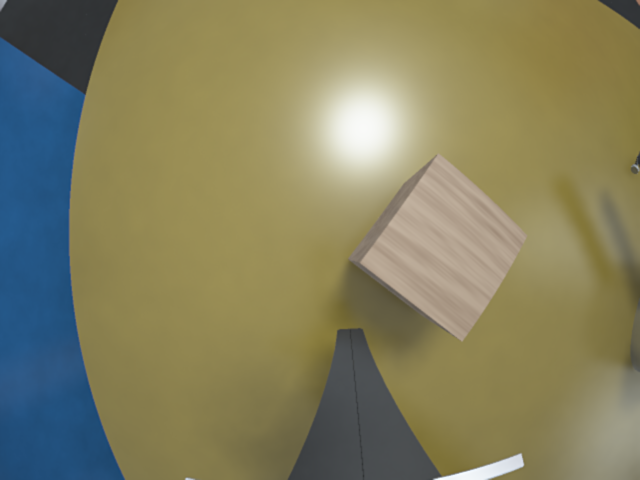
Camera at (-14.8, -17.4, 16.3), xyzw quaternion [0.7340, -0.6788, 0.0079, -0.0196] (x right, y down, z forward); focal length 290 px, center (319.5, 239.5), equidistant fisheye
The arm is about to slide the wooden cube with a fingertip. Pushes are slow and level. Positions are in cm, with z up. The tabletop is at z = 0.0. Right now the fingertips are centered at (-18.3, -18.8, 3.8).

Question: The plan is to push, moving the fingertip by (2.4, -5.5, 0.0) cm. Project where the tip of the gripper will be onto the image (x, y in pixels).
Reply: (468, 284)

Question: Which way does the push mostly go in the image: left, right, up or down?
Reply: right

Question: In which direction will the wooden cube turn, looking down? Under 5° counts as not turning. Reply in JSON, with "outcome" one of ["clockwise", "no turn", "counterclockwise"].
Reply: {"outcome": "counterclockwise"}
